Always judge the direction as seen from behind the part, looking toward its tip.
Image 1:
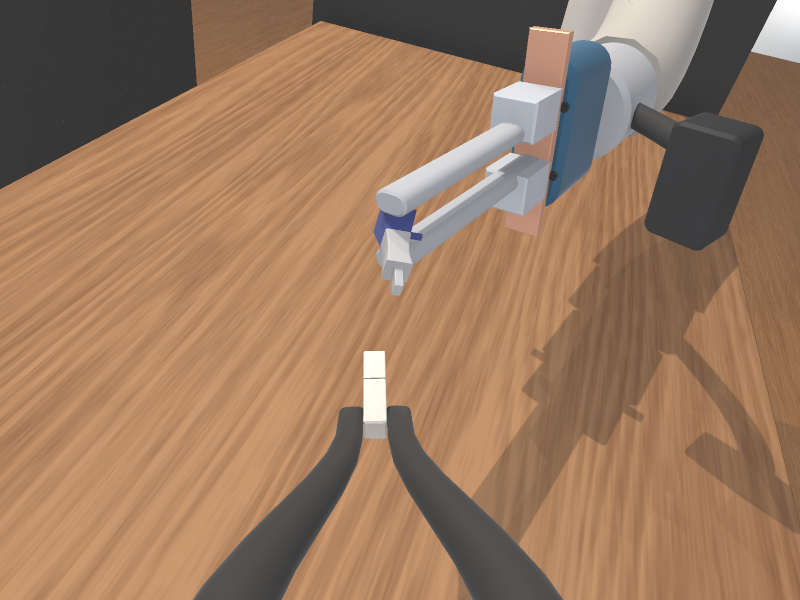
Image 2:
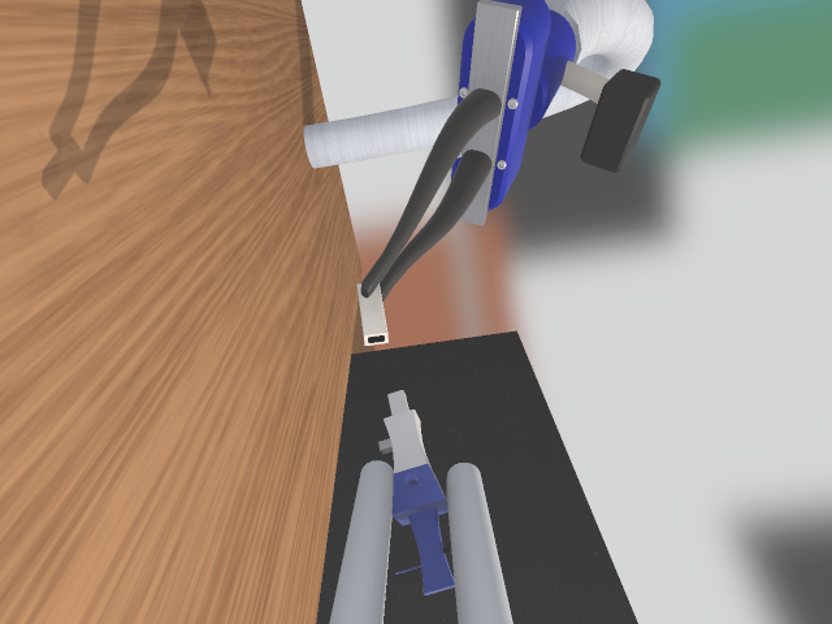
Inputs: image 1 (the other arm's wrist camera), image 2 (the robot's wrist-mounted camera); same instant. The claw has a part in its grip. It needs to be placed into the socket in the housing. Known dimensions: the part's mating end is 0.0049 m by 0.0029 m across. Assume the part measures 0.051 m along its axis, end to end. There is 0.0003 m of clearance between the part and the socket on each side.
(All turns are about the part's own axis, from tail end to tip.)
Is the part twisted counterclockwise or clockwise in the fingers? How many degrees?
13.2 degrees counterclockwise

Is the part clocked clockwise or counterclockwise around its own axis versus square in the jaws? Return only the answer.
Counterclockwise
